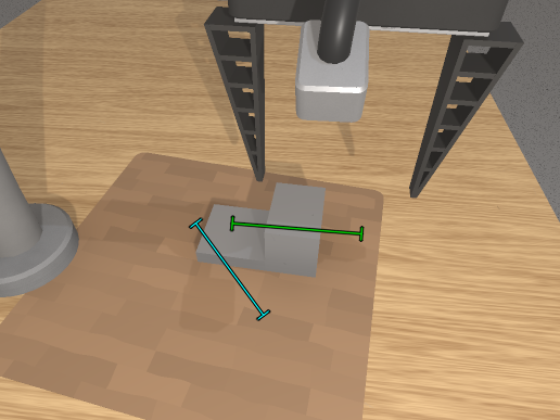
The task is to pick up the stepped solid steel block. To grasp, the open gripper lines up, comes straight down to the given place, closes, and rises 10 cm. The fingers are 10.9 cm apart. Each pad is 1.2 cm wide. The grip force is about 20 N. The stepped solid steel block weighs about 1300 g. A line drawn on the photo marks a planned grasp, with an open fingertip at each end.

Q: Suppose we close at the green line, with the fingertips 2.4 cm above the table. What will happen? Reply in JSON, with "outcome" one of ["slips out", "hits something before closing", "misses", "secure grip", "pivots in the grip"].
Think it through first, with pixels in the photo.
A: Open fingertips: (232, 223) and (361, 233)
Way in: clear.
The fingers overlap it by 2.4 cm from their tips.
Width at the pads: 4.2 cm
Once gripped, the pads press on it head-on.
Weight: about 1300 g
Center of mass: (279, 231), 1.4 cm horizontally from the middle of where it's gripped
The pads can hold that.
Answer: {"outcome": "secure grip"}
